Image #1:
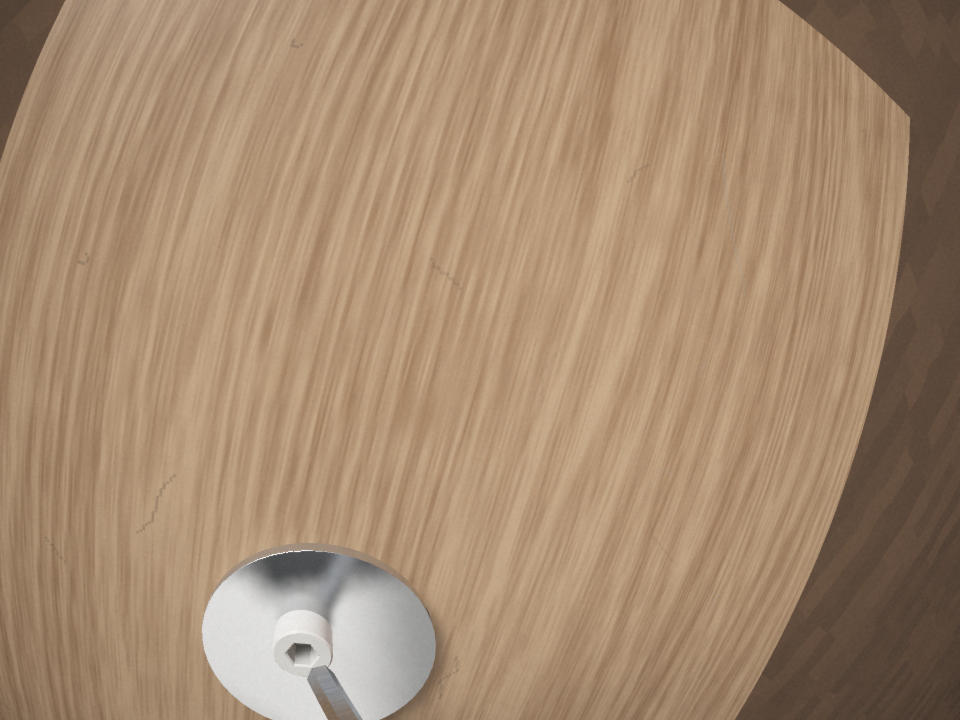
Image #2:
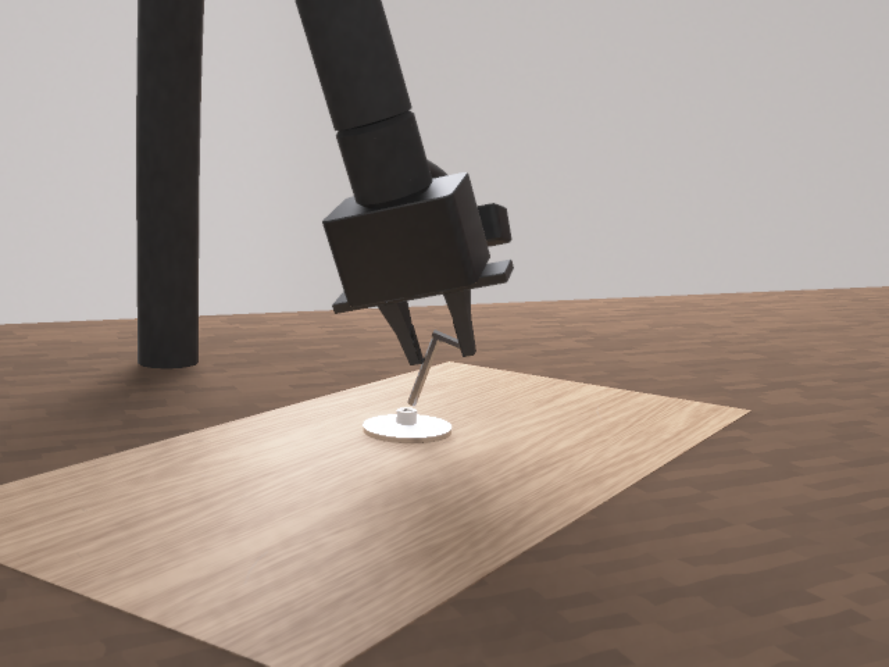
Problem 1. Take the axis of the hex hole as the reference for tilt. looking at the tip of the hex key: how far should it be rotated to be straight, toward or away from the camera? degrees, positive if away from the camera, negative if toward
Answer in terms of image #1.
-7°
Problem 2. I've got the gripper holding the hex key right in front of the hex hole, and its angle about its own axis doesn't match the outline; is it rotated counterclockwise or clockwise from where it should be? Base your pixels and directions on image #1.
It's rotated 10° counterclockwise from where it should be.
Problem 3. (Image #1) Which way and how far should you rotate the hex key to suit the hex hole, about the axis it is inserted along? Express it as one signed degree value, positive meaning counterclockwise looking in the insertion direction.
-10°
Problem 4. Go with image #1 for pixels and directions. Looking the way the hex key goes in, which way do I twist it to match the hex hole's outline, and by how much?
Clockwise, 10°
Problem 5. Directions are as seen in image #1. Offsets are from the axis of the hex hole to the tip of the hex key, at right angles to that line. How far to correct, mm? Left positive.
4 mm
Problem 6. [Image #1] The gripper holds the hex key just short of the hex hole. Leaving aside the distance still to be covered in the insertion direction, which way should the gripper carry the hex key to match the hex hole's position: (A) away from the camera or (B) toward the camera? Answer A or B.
B
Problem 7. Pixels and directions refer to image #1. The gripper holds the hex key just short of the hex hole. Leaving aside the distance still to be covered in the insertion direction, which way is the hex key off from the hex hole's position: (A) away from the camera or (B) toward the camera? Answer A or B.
A
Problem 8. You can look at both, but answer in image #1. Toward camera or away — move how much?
2 mm toward the camera.
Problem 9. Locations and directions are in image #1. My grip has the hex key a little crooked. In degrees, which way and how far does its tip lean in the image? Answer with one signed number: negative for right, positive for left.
17°
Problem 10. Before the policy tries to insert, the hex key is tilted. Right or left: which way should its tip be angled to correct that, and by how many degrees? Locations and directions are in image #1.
Right, 17 degrees
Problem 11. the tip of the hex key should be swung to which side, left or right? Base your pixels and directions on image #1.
right
